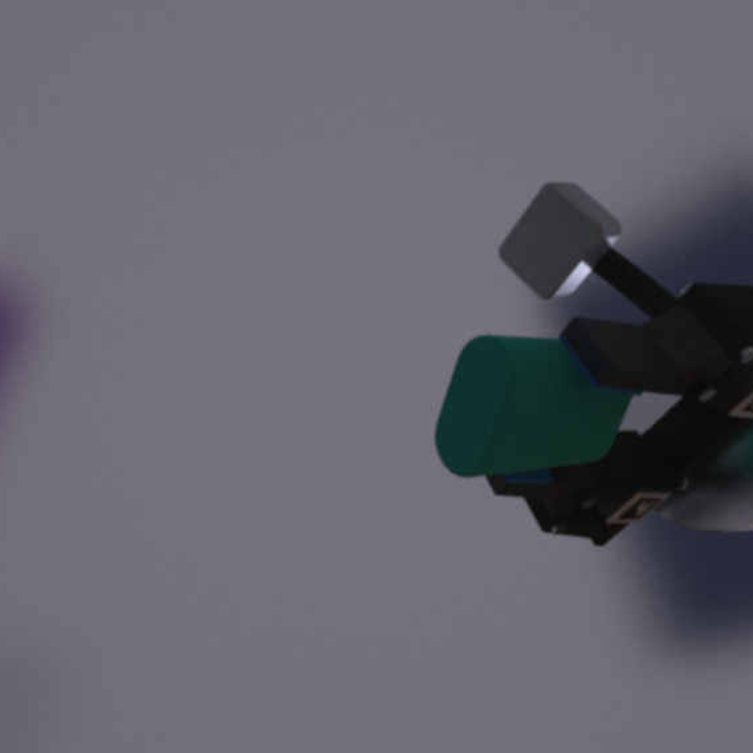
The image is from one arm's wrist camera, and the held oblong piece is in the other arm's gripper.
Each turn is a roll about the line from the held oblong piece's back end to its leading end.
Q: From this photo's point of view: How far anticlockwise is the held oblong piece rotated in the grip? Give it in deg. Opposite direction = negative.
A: 22.1
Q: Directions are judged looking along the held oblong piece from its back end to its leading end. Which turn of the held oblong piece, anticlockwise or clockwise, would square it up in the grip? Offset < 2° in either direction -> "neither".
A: Anticlockwise
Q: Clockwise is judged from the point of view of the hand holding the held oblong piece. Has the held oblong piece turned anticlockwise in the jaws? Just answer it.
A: No
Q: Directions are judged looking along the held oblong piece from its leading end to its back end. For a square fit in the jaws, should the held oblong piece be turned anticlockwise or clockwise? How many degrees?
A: Clockwise, 22.1°
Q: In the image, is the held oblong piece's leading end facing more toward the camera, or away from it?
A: Toward
